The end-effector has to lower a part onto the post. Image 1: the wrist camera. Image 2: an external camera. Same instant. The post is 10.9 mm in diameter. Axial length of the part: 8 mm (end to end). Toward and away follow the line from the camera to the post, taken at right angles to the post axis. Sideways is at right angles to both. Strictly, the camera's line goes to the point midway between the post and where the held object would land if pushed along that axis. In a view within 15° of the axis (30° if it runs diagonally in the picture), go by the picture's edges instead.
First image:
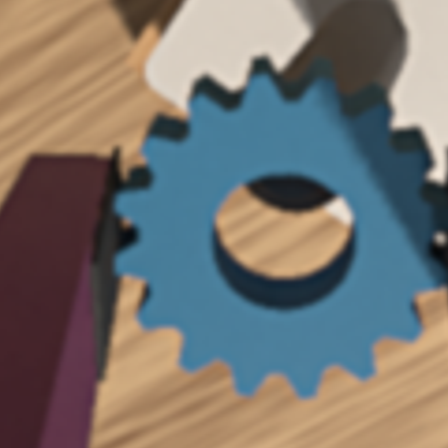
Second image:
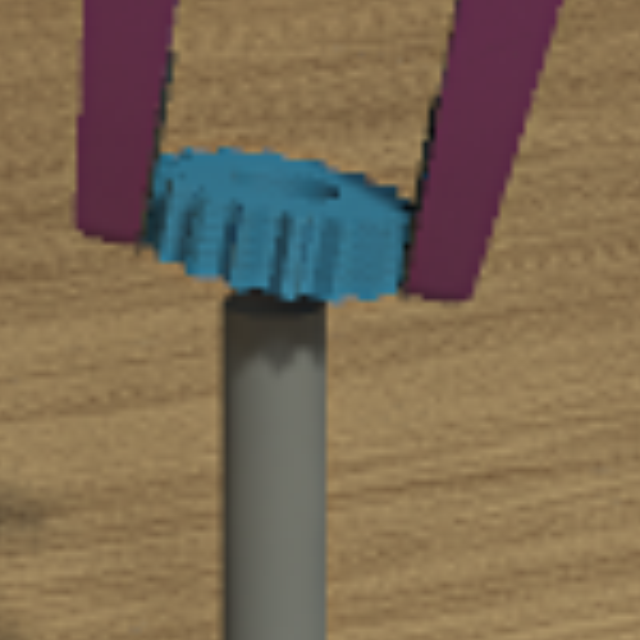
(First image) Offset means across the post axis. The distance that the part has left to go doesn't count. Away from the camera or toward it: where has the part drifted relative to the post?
Away from it
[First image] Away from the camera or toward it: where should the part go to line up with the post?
Toward it
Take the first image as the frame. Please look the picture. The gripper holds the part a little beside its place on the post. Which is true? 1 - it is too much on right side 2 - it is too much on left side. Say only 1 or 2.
1
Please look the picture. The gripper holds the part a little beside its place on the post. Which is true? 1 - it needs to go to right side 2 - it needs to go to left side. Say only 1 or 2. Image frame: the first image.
2
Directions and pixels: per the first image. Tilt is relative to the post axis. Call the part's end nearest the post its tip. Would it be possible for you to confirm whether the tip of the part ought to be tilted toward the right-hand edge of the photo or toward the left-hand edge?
It ought to be tilted toward the right-hand edge.
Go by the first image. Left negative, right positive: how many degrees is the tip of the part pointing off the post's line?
-8°
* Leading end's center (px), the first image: [284, 211]
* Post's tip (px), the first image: [290, 158]
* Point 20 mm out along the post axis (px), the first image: [245, 227]
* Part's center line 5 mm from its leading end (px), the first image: [284, 229]
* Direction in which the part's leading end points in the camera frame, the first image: [0.01, -0.17, 0.98]
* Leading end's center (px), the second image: [271, 262]
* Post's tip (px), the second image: [273, 285]
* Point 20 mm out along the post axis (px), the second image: [272, 95]
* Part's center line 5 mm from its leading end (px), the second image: [279, 215]
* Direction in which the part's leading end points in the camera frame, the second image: [-0.14, 0.98, 0.17]
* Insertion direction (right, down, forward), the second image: [0.02, 0.99, 0.14]
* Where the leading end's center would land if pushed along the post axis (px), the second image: [272, 294]
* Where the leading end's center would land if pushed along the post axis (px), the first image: [290, 200]
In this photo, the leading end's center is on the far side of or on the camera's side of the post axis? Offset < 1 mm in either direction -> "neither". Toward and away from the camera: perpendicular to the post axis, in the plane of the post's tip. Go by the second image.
Camera's side
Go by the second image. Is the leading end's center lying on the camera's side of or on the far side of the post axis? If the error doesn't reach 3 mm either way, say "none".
Camera's side
